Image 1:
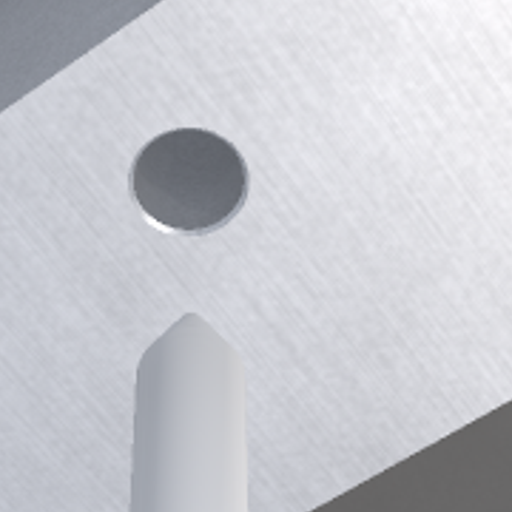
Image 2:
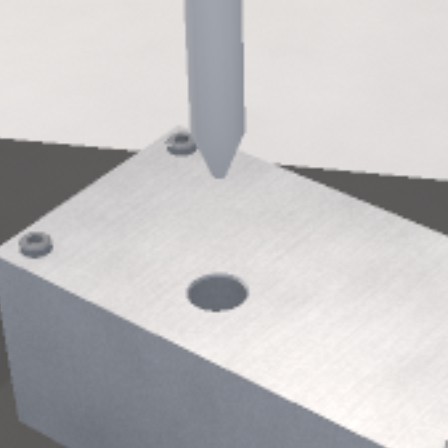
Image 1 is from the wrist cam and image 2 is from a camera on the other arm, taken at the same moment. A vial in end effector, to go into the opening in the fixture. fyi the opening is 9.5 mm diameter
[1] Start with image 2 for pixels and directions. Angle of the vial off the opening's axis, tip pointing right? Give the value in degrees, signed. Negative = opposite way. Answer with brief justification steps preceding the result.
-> Tip at (219, 175)
20 mm back along its center line: (214, 50)
If it were straight, that would be at (214, 50)
The difference has a component of 0.0 px left
At about 6.93 px/mm, that's 0.0 / 6.93 = 0.0 mm
Its back end leans asin(0.0 / 20) = 0° that way
So: 0
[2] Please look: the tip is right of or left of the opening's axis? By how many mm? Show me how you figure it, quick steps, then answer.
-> Tip at (219, 175), opening at (217, 292)
Gap along the axis ≈ 20.8 mm
Pushed straight in, it lands at (223, 289)
Its miss has a component of 5.4 px right
Scale that way ≈ 6.08 px/mm
Offset = 5.4 / 6.08 = 0.9 mm
So: 0.9 mm right
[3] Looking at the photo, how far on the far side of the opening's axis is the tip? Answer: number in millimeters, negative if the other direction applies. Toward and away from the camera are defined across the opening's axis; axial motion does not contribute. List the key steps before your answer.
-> Image 2: tip at (219, 175), opening at (217, 292)
Image 1: tip at (191, 324), opening at (188, 183)
Let g be the gap along the axis, d the offset away from image 2's camera, and s the offset to the right in image 2
s ≈ 0.9 mm
In image 2 it looks 17.3 mm out along the axis: 0.81 g + 0.58 d = 17.3
In image 1 it looks 0.4 mm across the axis (right is positive): 0.97 d - 0.23 s = 0.4
Solving: g = 20.9 mm, d = 0.6 mm
So: 0.6
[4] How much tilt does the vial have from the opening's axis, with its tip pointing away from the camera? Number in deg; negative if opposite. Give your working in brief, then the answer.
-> If it were straight, the vial would be seen about 58° from end-on
It's seen about 58° from end-on
Its back end leans 58 - 58 = 0°
So: 0
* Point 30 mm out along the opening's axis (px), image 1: (185, 378)
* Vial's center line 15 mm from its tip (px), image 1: (189, 434)
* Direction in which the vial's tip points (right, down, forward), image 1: [0.03, -0.65, 0.76]
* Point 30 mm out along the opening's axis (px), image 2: (211, 122)
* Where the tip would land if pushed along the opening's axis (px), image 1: (193, 193)
